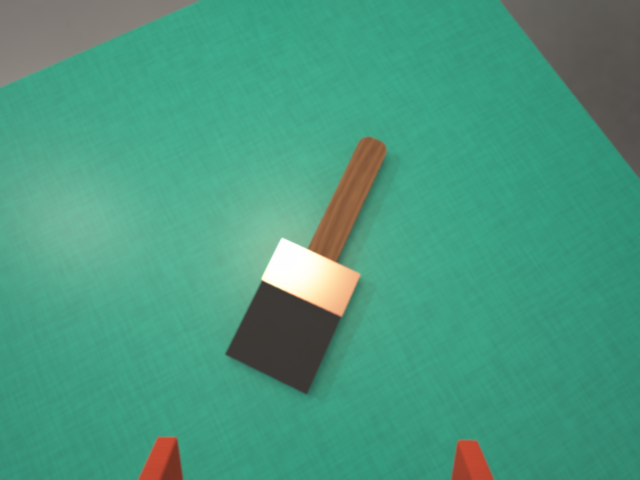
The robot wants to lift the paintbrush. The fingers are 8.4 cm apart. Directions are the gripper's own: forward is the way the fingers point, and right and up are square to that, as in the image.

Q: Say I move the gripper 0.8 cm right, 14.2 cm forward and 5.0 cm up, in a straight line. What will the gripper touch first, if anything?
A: Nothing

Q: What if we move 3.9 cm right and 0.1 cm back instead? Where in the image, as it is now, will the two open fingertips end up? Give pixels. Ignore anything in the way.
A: [307, 470] and [578, 473]

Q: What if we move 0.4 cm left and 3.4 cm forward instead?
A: [199, 391] and [417, 394]

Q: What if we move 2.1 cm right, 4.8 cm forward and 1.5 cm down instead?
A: [269, 398] and [464, 400]

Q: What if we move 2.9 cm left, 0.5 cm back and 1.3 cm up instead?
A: [72, 446] and [362, 449]

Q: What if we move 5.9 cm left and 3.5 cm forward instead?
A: [57, 388] and [273, 390]

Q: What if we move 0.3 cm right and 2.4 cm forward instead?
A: [211, 410] and [441, 413]
